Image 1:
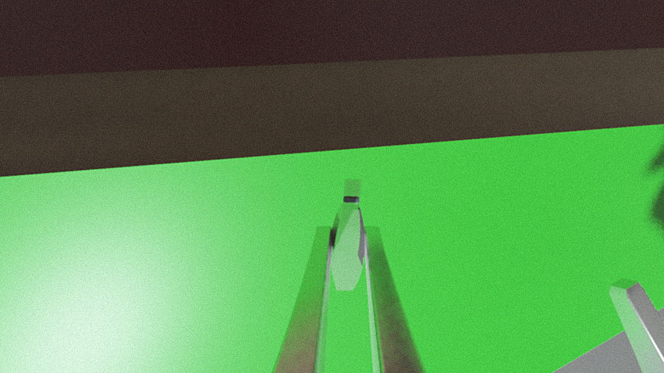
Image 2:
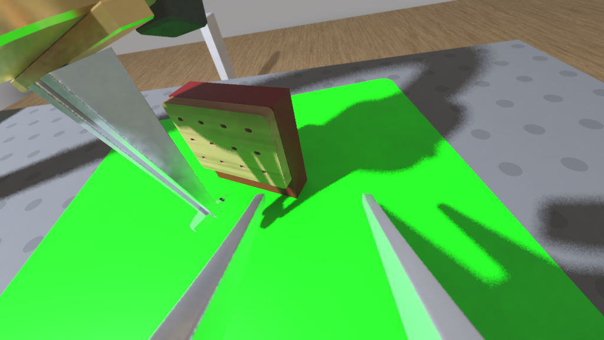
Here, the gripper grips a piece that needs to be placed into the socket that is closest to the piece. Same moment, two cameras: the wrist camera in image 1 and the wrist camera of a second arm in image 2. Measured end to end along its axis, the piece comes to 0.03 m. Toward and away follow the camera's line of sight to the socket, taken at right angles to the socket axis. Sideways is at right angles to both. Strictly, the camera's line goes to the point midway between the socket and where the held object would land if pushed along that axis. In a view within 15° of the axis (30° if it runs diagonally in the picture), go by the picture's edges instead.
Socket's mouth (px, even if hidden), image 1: (342, 80)
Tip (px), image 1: (353, 179)
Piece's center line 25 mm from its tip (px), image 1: (344, 270)
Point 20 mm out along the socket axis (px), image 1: (343, 169)
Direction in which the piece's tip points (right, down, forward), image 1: [0.07, -0.95, -0.32]
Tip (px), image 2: (227, 194)
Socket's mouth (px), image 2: (242, 167)
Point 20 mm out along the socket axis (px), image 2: (226, 187)
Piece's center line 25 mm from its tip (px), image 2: (199, 223)
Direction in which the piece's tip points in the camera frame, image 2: [0.49, -0.64, 0.59]
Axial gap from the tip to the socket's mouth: 23.7 mm
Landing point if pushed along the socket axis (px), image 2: (246, 169)
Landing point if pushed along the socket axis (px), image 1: (352, 79)
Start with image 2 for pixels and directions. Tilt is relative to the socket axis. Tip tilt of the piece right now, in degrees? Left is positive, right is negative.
-6°
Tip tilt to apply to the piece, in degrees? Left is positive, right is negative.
+6°
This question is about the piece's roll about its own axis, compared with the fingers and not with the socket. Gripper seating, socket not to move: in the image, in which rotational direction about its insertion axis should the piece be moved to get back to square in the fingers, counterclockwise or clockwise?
Counterclockwise
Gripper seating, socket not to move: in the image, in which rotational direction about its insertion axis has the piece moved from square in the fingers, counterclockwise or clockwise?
Clockwise
